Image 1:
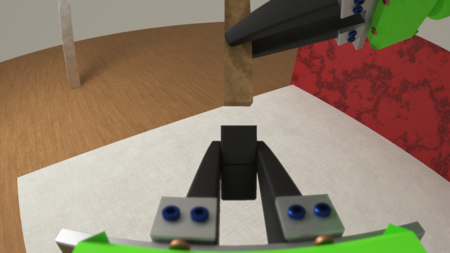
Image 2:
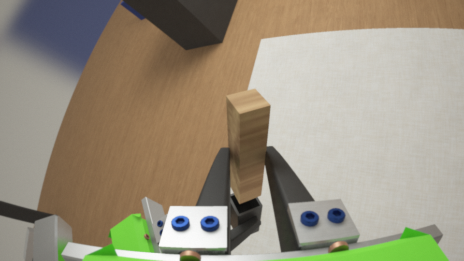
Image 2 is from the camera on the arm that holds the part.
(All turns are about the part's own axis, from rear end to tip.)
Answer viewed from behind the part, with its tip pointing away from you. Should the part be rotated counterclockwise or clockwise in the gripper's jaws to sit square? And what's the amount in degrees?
Clockwise, 22.4°

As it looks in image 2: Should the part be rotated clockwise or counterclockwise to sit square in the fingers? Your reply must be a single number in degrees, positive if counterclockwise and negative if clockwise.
-22.4

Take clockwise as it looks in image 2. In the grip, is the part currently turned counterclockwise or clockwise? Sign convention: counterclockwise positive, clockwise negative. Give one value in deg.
22.4

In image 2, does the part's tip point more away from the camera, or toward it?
Away

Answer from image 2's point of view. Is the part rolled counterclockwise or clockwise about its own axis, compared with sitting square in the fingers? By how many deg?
Counterclockwise, 22.4°
